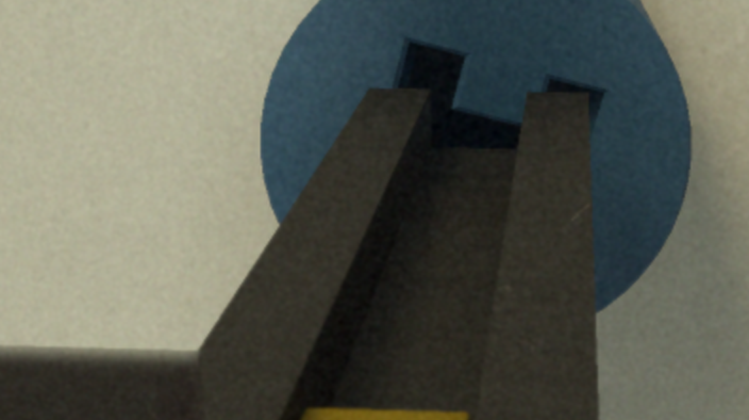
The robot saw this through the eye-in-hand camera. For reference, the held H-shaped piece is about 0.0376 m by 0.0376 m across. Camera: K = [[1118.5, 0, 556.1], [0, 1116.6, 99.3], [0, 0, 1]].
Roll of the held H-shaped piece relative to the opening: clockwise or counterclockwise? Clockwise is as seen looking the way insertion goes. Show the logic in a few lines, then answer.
Across its tip, its midline runs from (372, 190) to (585, 195)
Matched to the opening, that would run from (374, 165) to (581, 220)
So it's rolled about 14° counterclockwise
Answer: counterclockwise
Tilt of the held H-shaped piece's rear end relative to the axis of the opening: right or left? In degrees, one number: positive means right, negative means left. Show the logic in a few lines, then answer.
Tip at (478, 192)
50 mm back along its center line: (446, 328)
If it were straight, that would be at (464, 325)
The difference has a component of 16.9 px left
At about 7.51 px/mm, that's 16.9 / 7.51 = 2.3 mm
Its rear end leans asin(2.3 / 50) = 3° that way, so its tip points right
Answer: -3
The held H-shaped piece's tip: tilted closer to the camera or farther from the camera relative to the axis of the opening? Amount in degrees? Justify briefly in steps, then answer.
If it were straight, the held H-shaped piece would be seen about 21° from end-on
It's seen about 22° from end-on
Its rear end leans 22 - 21 = 1° farther from the camera, so its tip points closer to the camera
Answer: closer, 1 degree
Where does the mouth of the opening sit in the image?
(482, 161)
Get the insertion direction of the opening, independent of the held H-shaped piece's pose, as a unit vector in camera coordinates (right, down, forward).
[-0.03, -0.27, 0.96]
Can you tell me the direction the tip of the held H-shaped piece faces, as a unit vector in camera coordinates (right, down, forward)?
[0.02, -0.28, 0.96]
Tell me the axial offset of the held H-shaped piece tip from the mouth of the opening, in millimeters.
17.1 mm
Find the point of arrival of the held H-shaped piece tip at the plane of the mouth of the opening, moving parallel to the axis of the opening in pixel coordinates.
(482, 161)
